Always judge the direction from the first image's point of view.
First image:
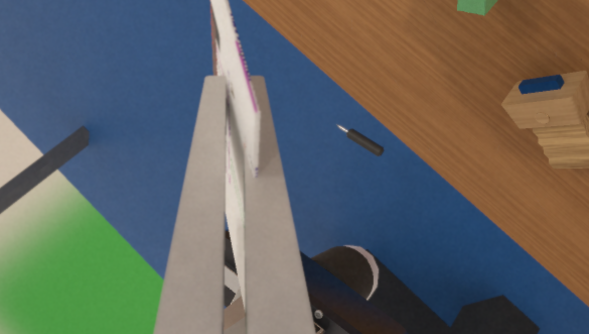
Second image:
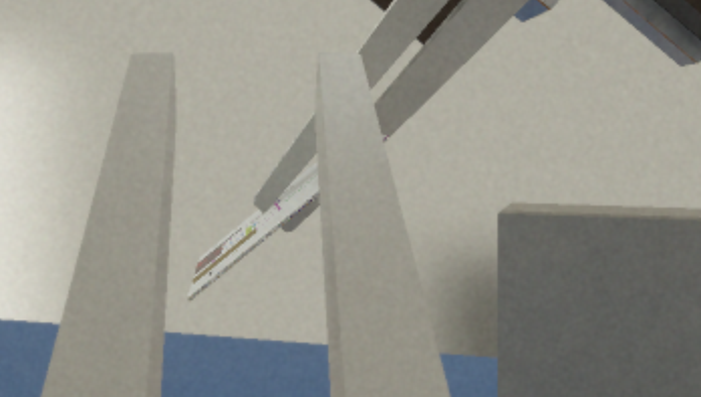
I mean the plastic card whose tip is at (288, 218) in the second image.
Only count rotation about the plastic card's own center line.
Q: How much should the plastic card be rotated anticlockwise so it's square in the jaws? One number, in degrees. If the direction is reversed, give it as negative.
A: -10

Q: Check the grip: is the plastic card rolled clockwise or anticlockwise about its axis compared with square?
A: anticlockwise
